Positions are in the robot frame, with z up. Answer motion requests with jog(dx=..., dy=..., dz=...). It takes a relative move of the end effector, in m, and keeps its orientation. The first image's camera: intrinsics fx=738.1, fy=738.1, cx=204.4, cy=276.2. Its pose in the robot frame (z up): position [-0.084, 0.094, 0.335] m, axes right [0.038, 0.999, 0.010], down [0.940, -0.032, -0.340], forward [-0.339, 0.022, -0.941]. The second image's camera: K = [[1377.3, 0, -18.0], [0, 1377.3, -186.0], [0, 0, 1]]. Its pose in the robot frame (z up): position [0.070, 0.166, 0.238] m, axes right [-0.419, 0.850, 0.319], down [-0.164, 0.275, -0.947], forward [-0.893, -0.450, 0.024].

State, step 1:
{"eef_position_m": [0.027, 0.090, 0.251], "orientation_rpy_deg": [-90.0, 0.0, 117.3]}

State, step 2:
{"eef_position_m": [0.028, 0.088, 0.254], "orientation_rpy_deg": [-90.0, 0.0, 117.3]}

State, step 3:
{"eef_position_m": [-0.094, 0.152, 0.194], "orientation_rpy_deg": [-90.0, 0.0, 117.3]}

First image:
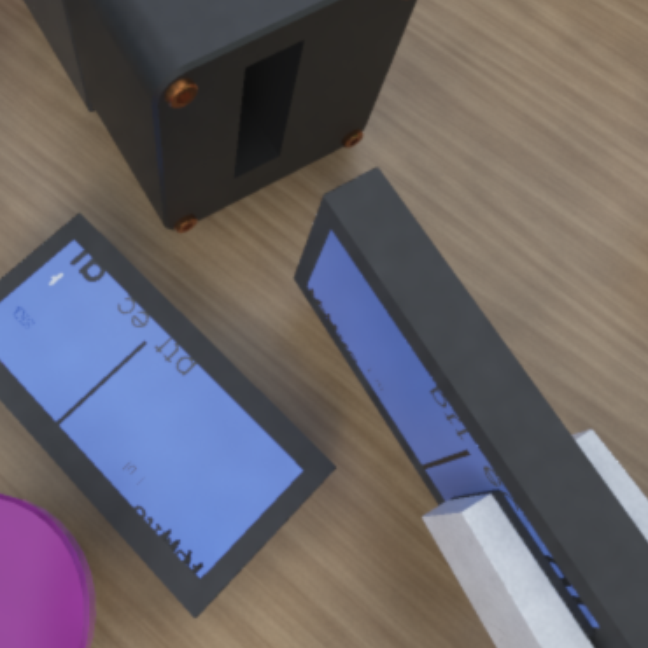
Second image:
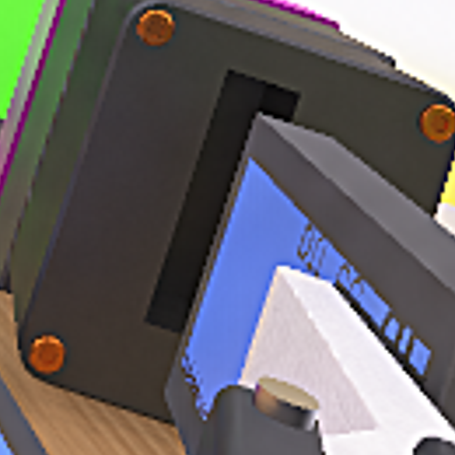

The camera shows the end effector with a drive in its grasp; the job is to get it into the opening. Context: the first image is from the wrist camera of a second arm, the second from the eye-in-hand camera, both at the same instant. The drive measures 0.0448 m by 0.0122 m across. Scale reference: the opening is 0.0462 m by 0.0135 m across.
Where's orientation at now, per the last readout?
[-90.0, 0.0, 117.3]

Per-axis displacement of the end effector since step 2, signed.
[-0.122, 0.064, -0.060]

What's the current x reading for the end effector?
-0.094

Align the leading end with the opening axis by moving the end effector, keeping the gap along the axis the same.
jog(dx=-0.001, dy=0.001, dz=0.001)
